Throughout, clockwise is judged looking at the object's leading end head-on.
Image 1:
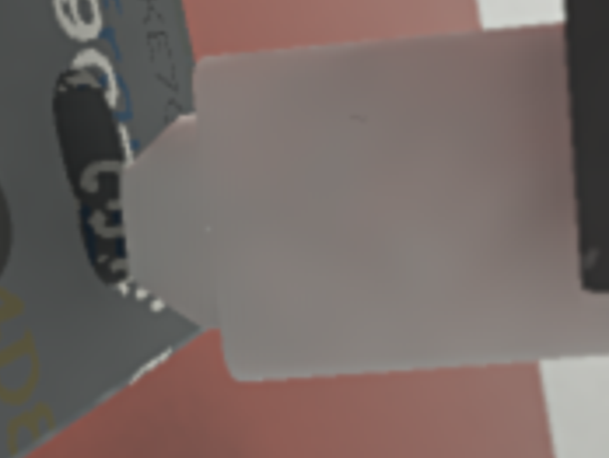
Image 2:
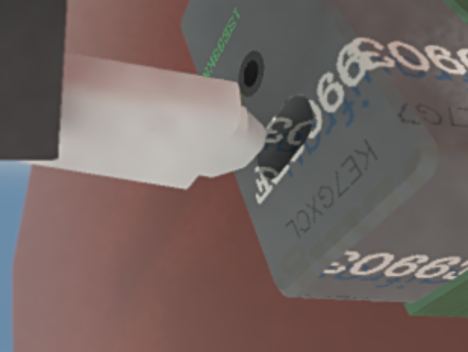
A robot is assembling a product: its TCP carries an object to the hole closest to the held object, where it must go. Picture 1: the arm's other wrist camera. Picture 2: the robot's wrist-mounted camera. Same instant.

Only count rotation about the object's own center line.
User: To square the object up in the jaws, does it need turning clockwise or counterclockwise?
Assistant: Clockwise
